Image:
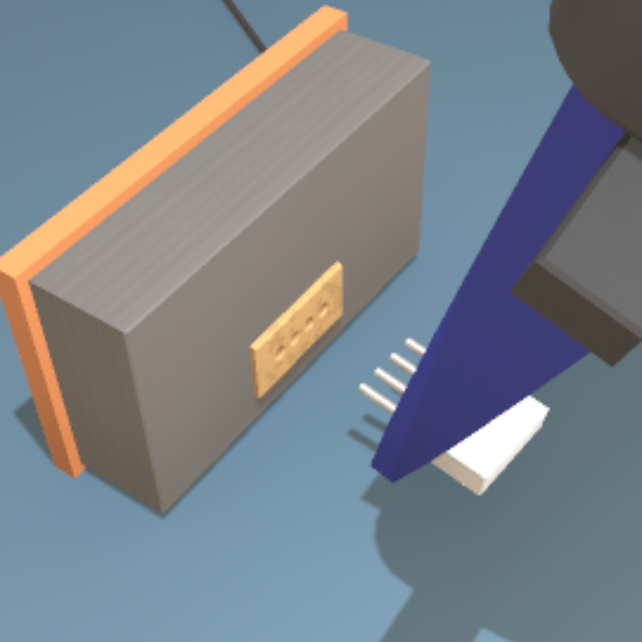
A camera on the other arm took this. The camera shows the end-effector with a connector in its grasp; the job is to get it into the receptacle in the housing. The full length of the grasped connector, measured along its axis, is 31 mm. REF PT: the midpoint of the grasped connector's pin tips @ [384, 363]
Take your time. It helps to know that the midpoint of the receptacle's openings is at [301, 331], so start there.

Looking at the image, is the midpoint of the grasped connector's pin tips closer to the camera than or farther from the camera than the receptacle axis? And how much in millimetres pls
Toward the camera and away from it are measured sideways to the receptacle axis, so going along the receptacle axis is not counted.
closer, 2 mm

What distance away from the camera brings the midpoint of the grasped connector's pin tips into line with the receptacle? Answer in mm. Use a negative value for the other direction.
2

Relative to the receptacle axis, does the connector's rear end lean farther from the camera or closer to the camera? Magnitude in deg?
farther, 4°

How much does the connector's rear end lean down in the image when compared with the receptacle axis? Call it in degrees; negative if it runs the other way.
8

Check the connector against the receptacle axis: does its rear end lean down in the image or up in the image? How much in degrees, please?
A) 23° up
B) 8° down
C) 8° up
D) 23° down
B
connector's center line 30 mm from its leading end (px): [510, 449]
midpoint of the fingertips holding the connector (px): [426, 410]
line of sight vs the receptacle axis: 64°
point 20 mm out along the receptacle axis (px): [382, 371]
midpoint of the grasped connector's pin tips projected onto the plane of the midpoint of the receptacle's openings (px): [301, 323]
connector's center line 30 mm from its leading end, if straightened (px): [519, 429]
